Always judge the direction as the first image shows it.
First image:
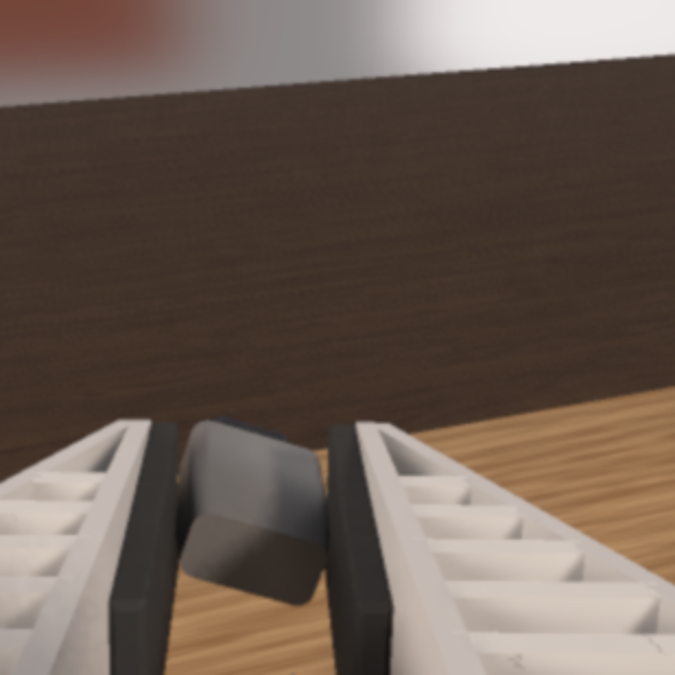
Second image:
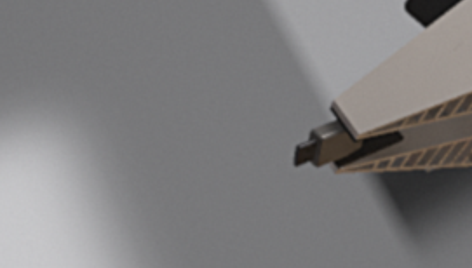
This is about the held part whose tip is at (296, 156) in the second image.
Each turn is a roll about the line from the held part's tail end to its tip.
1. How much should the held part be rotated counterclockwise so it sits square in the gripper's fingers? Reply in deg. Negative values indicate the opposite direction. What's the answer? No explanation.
17
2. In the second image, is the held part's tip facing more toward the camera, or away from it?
Toward
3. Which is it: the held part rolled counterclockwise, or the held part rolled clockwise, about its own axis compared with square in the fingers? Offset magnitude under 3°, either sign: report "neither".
Clockwise
